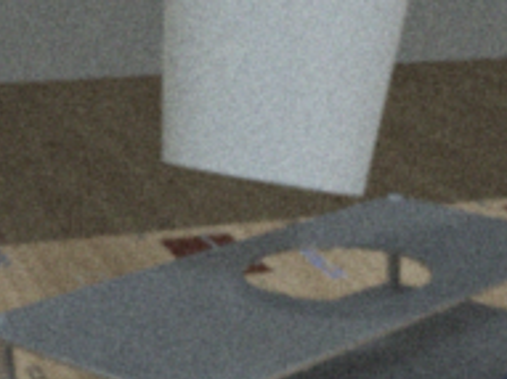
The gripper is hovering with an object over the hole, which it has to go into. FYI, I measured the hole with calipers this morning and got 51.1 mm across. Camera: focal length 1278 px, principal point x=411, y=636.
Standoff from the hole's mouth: 26.9 mm
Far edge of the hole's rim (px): x=335, y=242
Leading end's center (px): x=263, y=178
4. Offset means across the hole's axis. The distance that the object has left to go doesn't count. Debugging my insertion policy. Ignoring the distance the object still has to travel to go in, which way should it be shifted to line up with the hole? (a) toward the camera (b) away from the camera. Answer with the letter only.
b
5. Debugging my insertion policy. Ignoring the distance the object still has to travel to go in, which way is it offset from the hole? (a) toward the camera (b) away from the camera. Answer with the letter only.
a
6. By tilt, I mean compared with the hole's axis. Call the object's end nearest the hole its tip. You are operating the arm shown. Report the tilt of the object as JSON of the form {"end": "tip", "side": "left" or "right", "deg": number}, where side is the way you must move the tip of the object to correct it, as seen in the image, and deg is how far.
{"end": "tip", "side": "right", "deg": 9}
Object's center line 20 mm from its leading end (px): x=274, y=91
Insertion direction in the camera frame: [-0.02, 0.84, 0.54]
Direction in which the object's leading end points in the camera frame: [-0.16, 0.93, 0.34]
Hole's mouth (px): x=337, y=269
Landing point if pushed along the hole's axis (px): x=267, y=285
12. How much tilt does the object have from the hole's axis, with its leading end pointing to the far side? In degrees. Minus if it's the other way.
-12
